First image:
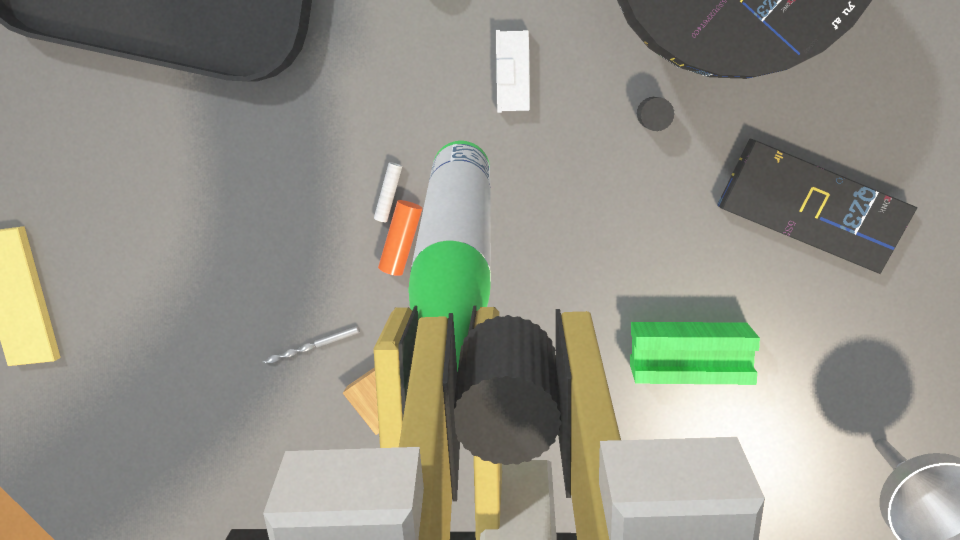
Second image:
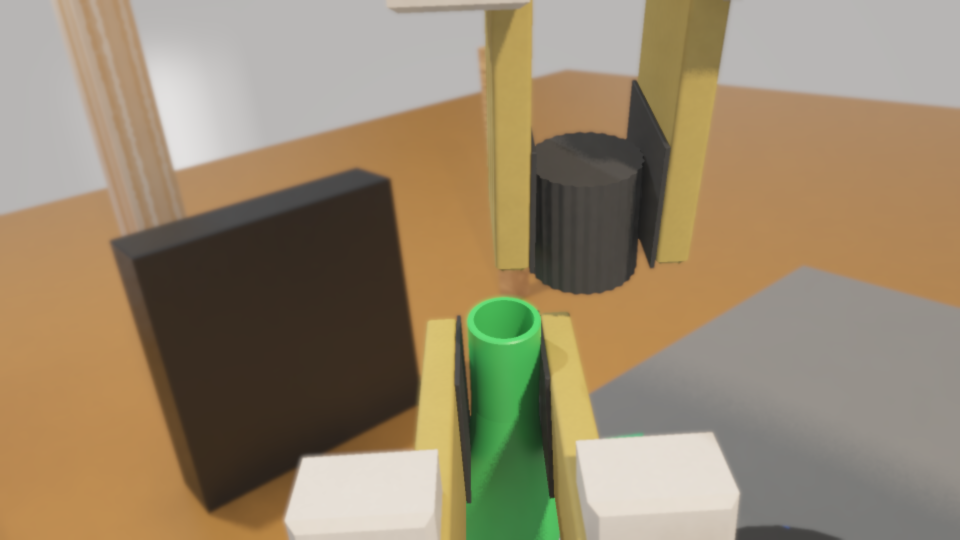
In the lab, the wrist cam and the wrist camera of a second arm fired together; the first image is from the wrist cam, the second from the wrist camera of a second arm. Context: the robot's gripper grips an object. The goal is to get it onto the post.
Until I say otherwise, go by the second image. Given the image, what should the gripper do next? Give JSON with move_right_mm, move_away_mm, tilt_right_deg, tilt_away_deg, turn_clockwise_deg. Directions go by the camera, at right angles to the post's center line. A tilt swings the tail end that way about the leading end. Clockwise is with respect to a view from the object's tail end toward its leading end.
{"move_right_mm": -11.4, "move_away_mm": -12.3, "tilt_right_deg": 2, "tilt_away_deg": 0, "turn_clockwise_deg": 0}

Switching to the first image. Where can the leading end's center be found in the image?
(507, 357)

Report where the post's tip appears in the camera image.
(438, 405)

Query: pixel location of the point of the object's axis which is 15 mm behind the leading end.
(506, 409)

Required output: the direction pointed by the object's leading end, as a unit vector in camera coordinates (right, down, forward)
[0.04, -0.44, 0.90]

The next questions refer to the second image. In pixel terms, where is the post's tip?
(504, 318)

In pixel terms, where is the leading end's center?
(582, 262)

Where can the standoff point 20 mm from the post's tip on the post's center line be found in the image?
(502, 198)

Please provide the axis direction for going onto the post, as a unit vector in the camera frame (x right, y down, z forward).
[0.03, 0.81, 0.59]

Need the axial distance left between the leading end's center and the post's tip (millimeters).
2 mm

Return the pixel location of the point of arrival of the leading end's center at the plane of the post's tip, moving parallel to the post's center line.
(581, 271)

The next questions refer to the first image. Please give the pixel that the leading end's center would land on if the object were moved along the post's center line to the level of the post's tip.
(507, 352)

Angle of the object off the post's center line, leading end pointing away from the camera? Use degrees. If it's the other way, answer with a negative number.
-0.2

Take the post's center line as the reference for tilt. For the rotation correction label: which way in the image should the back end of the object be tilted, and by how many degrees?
Right, 1.9°
